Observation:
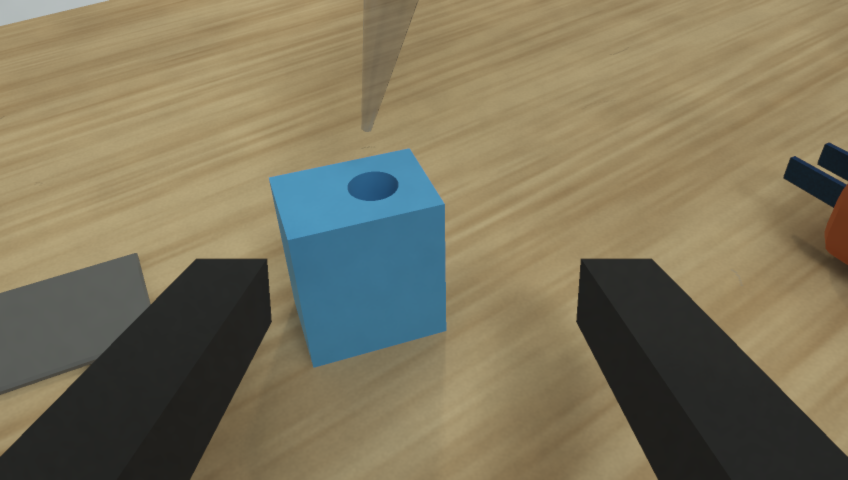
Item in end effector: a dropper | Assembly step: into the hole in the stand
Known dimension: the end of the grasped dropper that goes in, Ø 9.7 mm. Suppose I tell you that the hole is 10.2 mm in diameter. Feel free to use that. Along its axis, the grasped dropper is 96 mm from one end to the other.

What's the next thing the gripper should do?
Swing the dropper's top 14 deg to the left, pivoting on its tip. Move the dropper 0.7 mm toward the viewer. Then guide it straight in.

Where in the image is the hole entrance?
x=373, y=185

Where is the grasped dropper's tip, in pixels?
x=366, y=129

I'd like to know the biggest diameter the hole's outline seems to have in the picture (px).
51

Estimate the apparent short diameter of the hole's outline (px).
29

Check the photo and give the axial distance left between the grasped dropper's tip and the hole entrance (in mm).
12.4

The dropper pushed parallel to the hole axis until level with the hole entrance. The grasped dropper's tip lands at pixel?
x=371, y=184

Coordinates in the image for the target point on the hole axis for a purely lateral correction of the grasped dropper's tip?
x=367, y=130

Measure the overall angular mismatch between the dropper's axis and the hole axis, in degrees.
14
